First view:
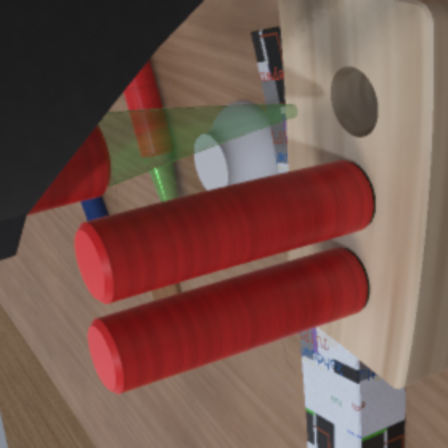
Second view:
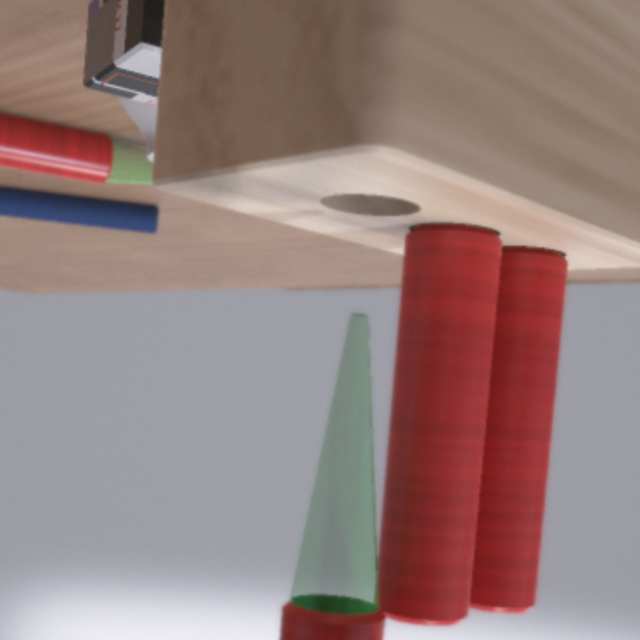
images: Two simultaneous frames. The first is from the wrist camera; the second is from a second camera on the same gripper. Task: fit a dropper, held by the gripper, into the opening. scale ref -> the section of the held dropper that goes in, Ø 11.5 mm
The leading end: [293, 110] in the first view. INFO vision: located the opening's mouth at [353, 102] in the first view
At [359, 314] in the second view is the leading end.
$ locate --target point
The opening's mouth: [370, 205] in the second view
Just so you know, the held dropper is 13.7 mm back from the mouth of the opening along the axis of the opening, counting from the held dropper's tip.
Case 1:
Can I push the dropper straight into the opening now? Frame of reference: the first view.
Yes. It's lined up and straight, so push it straight in.
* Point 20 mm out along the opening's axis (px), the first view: [264, 117]
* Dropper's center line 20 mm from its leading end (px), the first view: [192, 129]
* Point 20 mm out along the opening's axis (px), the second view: [356, 364]
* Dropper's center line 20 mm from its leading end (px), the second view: [345, 472]
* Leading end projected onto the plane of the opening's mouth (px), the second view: [368, 205]
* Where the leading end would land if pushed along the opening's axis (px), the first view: [353, 100]

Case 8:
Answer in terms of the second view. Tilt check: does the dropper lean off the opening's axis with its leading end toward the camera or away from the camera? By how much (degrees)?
0°
